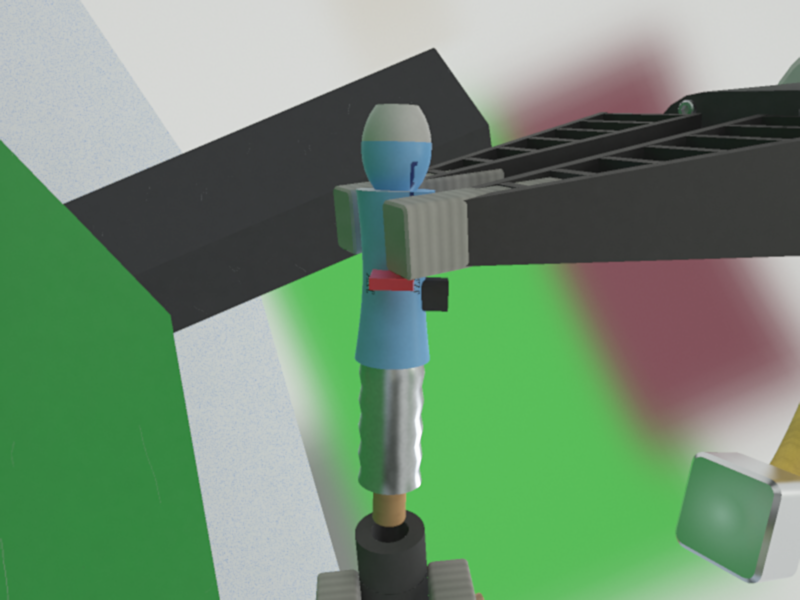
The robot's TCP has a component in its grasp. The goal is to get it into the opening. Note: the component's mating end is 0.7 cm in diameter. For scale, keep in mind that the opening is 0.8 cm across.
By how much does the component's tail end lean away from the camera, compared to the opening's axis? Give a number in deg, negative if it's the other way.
6

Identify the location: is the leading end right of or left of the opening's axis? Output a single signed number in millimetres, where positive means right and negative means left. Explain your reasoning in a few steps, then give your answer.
Leading end at (388, 517), opening at (389, 529)
Gap along the axis ≈ 3.0 mm
Pushed straight in, it lands at (389, 529)
Its miss has a component of 0.0 px right
Scale that way ≈ 4.65 px/mm
Offset = 0.0 / 4.65 = 0.0 mm
=> 0.0

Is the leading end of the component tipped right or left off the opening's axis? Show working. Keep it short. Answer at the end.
Leading end at (388, 517)
50 mm back along its center line: (393, 288)
If it were straight, that would be at (371, 296)
The difference has a component of 22.7 px right
At about 5.17 px/mm, that's 22.7 / 5.17 = 4.4 mm
Its tail end leans asin(4.4 / 50) = 5° that way, so its leading end points left
=> Left
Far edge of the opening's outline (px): (388, 518)
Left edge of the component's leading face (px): (372, 518)
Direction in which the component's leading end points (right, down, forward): [-0.02, 0.98, 0.22]
